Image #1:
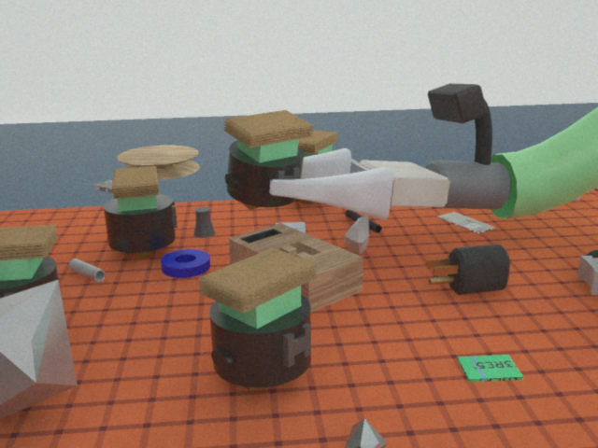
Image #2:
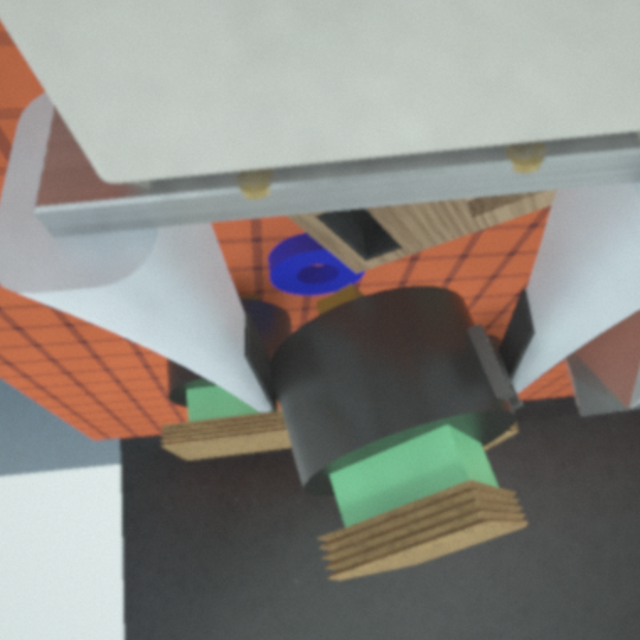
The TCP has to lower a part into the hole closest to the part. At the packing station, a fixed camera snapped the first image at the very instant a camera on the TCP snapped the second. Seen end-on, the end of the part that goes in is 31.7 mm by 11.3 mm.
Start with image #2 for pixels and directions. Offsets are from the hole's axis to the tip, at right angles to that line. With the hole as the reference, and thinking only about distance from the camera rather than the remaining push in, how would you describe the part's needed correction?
Further from the camera
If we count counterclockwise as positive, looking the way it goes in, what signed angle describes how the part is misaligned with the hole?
-2°
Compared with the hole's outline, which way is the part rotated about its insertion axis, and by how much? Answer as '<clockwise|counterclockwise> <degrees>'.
clockwise 2
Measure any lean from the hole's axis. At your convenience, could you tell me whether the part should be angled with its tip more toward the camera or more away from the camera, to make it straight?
Toward
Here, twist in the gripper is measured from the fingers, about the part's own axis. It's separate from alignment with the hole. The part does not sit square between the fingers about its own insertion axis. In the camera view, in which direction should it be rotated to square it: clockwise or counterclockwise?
Clockwise
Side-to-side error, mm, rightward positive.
-5 mm
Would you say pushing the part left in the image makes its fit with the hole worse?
Yes
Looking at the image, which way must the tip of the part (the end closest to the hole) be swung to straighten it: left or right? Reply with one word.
right
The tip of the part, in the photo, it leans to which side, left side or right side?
left
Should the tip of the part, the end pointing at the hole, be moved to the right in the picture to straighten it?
Yes
